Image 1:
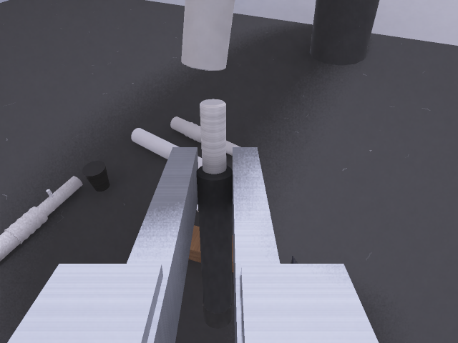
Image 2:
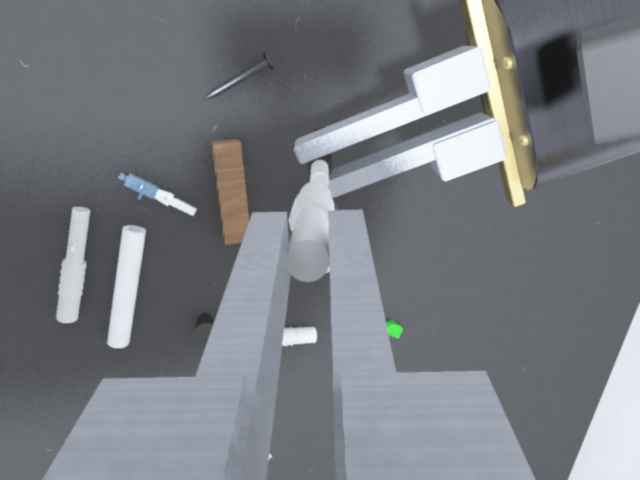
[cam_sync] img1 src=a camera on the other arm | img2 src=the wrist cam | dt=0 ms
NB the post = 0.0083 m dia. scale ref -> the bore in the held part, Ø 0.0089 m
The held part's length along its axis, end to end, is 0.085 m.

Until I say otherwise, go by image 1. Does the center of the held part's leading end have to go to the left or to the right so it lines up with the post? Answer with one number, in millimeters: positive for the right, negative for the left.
2.5

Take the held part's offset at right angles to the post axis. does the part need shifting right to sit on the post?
yes
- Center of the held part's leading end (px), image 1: [203, 65]
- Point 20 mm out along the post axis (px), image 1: [211, 32]
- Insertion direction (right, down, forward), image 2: [0.01, -0.41, 0.91]
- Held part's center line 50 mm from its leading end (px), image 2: [311, 225]
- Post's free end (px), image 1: [212, 102]
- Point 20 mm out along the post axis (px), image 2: [319, 196]
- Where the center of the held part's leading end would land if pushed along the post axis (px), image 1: [204, 99]
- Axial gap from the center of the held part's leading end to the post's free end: 10.7 mm
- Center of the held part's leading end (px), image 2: [315, 197]

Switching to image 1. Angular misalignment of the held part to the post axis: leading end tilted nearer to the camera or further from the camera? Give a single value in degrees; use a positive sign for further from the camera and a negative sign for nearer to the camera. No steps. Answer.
3

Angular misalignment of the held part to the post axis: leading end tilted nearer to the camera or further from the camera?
Further
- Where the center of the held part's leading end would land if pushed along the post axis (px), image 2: [315, 189]
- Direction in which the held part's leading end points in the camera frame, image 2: [0.01, -0.27, 0.96]
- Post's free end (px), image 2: [319, 182]

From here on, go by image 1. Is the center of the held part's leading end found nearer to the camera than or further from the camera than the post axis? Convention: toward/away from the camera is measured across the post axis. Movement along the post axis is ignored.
Further

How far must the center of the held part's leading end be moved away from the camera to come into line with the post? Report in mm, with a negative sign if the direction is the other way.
-3.2
